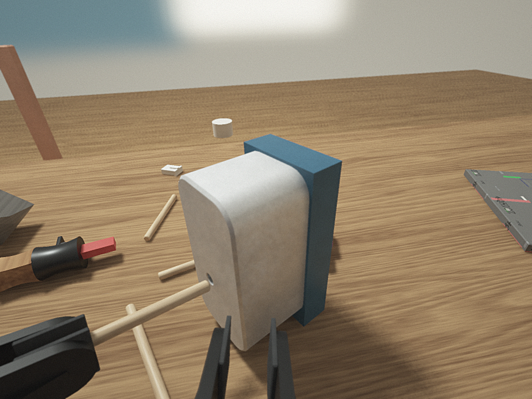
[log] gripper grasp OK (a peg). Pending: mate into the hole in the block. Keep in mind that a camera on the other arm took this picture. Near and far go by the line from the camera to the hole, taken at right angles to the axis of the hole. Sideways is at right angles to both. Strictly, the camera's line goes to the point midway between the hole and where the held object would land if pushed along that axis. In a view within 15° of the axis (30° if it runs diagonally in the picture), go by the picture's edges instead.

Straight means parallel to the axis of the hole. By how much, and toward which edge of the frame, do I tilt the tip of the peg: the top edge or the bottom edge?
5° toward the top edge
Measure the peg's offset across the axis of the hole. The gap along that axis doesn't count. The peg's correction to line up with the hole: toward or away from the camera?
Away
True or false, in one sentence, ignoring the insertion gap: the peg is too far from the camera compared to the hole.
False, it is not too far from the camera.
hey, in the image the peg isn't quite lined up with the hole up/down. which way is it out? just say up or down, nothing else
down
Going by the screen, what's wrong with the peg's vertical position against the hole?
It's low
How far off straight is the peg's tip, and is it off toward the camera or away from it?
6°, away from the camera
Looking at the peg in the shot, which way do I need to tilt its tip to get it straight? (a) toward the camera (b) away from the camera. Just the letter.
a
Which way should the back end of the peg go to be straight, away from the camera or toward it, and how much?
Away from the camera, 6 degrees.
